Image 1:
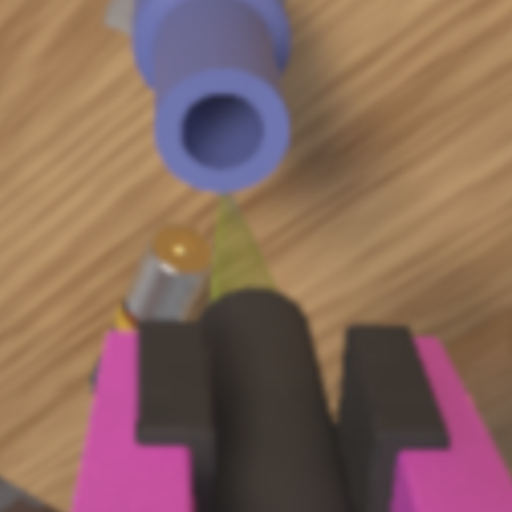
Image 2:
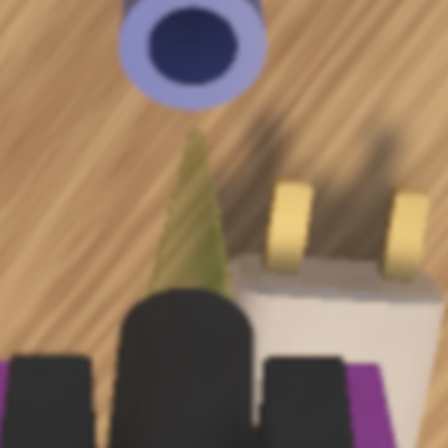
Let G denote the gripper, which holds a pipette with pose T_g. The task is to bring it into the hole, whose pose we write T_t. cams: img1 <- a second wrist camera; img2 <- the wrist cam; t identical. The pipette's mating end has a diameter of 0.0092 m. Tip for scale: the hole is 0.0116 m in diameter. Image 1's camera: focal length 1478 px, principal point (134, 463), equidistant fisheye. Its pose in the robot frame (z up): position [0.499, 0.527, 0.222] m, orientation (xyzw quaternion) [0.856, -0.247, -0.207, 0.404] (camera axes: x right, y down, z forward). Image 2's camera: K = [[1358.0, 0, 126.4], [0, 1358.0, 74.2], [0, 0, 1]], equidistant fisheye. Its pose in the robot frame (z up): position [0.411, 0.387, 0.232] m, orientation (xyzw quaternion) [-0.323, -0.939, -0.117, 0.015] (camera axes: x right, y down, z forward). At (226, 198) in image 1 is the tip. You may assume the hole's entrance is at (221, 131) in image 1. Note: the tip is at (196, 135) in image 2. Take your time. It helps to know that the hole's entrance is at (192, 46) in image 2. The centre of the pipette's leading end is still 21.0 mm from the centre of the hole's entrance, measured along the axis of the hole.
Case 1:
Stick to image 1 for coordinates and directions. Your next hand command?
It's lined up and straight, so slide it straight in.
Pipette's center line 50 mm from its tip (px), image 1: (266, 423)
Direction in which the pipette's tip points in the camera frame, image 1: [-0.02, -0.58, 0.81]
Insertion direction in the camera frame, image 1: [0.01, -0.58, 0.82]
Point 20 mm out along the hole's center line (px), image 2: (193, 133)
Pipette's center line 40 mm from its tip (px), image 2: (184, 381)
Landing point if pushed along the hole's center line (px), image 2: (195, 43)
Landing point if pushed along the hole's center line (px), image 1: (219, 134)
